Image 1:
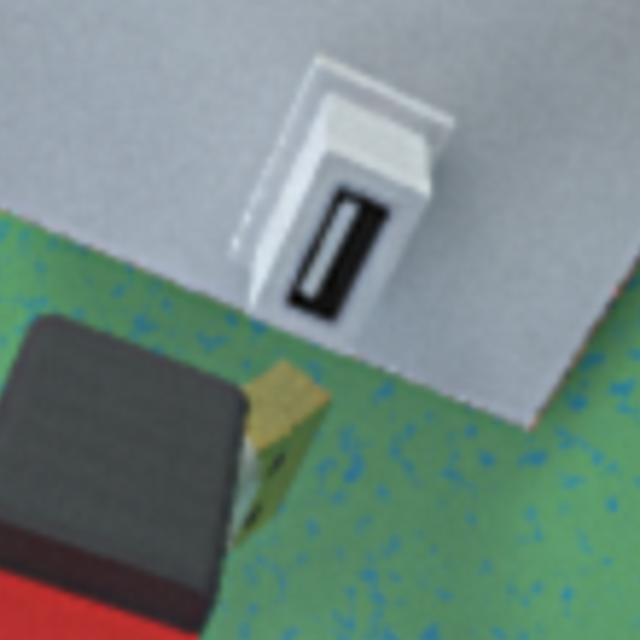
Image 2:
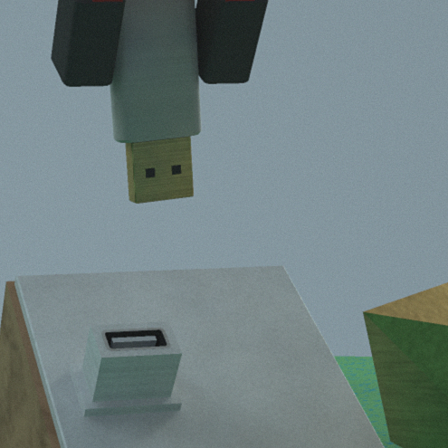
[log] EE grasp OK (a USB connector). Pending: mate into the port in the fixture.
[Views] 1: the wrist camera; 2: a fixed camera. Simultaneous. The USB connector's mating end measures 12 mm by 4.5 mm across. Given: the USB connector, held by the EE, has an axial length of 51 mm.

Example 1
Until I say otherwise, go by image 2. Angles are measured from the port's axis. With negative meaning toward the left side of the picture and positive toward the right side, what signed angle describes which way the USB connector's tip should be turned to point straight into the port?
-16°

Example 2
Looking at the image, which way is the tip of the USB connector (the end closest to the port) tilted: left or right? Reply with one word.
right

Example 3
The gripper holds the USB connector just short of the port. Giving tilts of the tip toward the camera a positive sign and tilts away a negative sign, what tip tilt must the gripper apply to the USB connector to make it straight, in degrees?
-24°

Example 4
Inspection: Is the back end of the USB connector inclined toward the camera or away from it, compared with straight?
The back end is inclined 24° away from the camera.

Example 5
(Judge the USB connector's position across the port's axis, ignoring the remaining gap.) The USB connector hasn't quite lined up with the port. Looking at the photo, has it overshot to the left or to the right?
It has overshot to the left.

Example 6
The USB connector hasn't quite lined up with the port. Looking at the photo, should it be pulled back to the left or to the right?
It should be pulled back to the right.

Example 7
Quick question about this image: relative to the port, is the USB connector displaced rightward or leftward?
It's displaced leftward.

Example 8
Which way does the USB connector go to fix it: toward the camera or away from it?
Toward the camera, 4.1 mm.
